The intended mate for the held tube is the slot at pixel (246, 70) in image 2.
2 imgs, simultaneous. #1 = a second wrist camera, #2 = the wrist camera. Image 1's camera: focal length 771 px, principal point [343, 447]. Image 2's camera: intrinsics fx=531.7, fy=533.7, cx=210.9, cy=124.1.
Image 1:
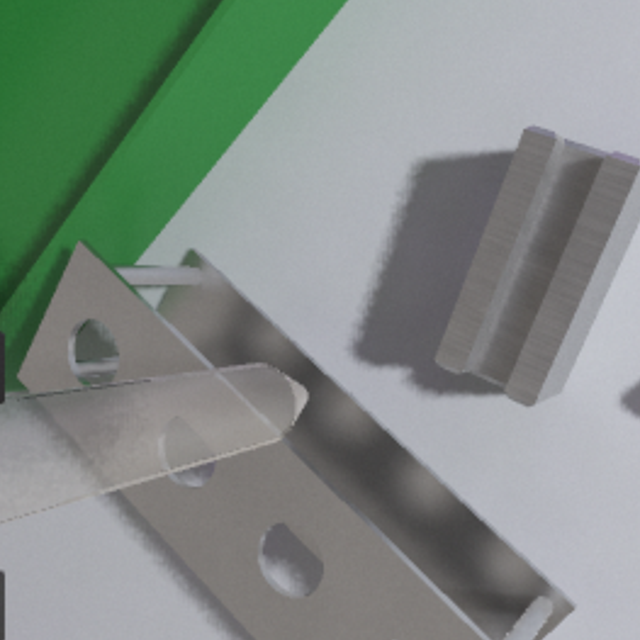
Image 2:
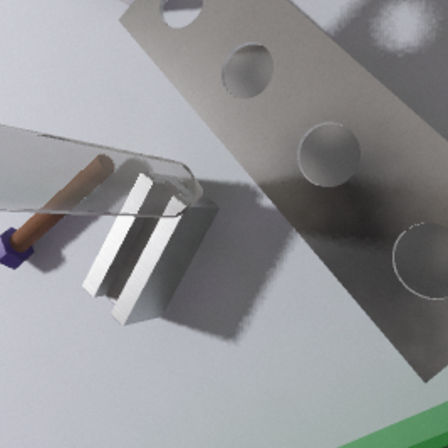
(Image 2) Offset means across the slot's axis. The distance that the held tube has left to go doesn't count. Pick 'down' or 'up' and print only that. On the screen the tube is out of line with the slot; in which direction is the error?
down
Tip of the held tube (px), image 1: [300, 395]
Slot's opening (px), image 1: [289, 560]
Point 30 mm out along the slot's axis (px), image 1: [202, 608]
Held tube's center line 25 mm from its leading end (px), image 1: [223, 412]
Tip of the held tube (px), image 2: [197, 192]
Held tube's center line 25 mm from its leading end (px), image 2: [144, 185]
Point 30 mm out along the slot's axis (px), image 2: [193, 38]
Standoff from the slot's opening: 5.2 mm
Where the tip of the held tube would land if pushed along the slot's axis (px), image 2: [206, 193]
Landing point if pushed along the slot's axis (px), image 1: [313, 392]
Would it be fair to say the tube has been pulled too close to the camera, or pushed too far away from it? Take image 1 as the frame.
pulled
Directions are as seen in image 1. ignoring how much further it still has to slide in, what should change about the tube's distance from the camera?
make it farther
